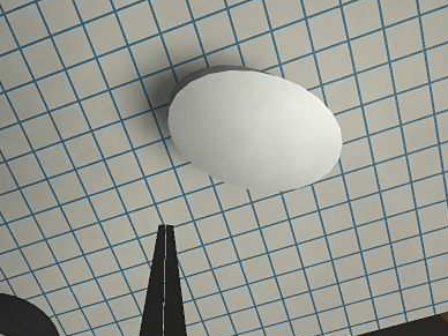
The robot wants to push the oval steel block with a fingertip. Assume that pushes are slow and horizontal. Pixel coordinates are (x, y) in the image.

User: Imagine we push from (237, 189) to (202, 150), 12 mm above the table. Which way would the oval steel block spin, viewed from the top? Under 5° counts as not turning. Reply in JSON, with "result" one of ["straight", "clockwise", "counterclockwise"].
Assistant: {"result": "clockwise"}
